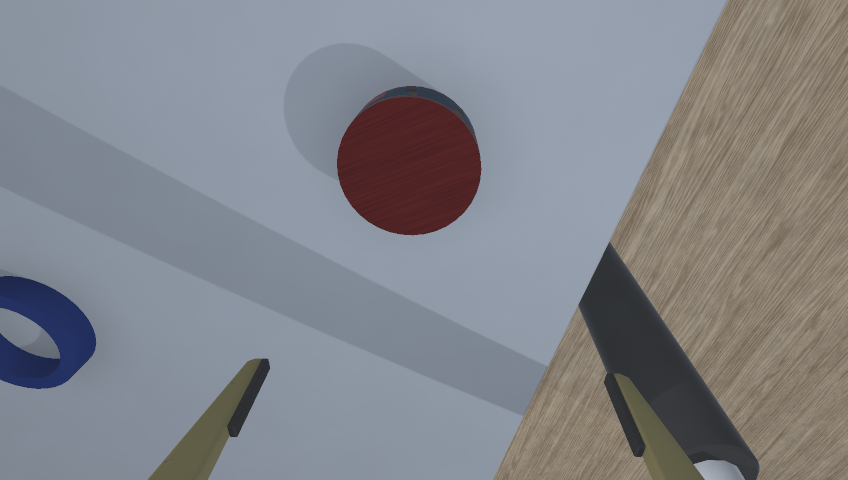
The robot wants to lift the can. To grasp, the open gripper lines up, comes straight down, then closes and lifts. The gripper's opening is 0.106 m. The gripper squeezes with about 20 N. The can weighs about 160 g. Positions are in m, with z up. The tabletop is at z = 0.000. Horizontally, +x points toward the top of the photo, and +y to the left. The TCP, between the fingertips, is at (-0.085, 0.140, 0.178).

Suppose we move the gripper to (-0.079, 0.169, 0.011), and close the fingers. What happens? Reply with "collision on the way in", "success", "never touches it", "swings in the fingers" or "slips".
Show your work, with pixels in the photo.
Open fingertips: (315, 170) and (479, 174)
Their height above the table: 0.011 m
Way in: clear.
The fingers overlap it by 0.024 m from their tips.
Width at the pads: 0.082 m
Once gripped, the pads press on it about 10° from head-on.
Weight: about 160 g
Center of mass: (410, 161), 0.010 m horizontally from the middle of where it's gripped
The pads can hold that.
Answer: success

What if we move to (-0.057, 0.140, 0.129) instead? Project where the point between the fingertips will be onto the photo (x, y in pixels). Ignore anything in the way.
(438, 222)

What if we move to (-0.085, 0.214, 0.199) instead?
(172, 414)

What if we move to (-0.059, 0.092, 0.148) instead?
(576, 256)
